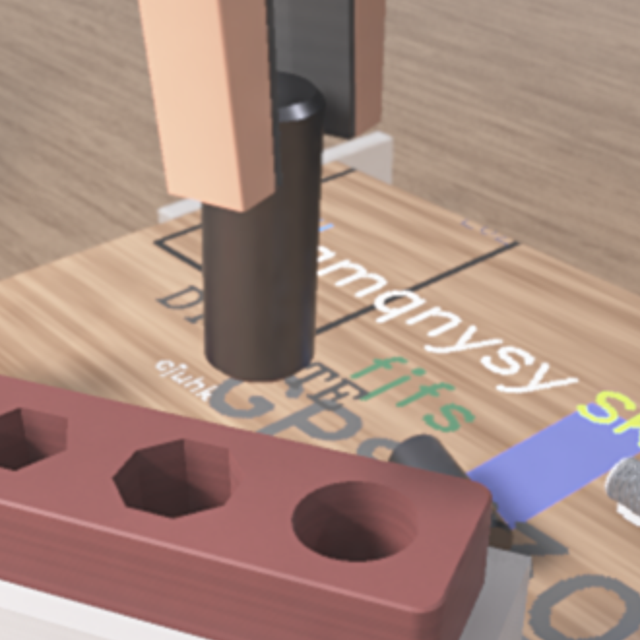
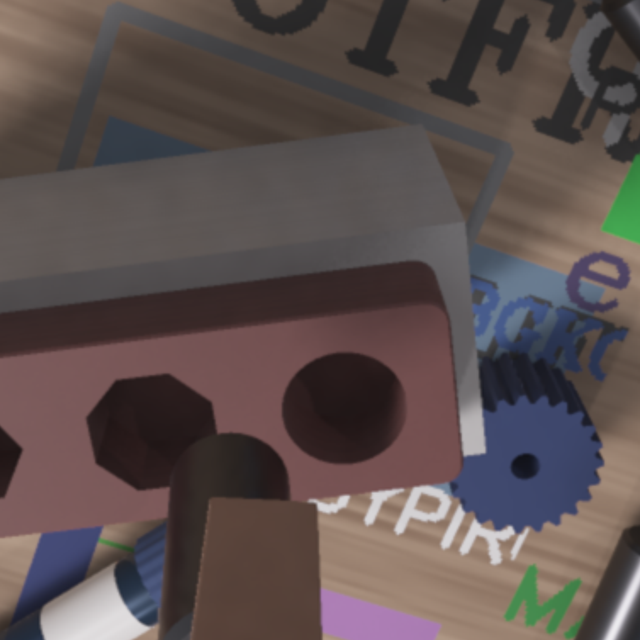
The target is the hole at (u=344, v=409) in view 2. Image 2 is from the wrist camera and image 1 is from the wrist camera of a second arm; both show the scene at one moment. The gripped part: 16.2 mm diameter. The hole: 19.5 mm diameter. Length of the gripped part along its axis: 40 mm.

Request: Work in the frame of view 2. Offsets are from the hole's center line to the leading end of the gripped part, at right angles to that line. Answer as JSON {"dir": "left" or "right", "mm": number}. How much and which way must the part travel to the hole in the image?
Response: {"dir": "right", "mm": 16.8}
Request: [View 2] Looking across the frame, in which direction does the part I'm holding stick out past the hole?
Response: To the left.
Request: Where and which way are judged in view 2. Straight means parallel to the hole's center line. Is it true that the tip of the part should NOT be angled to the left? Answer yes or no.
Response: yes
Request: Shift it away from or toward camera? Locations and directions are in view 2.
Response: Away
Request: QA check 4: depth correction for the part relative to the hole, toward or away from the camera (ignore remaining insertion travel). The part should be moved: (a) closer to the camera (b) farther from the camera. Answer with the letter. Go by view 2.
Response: b
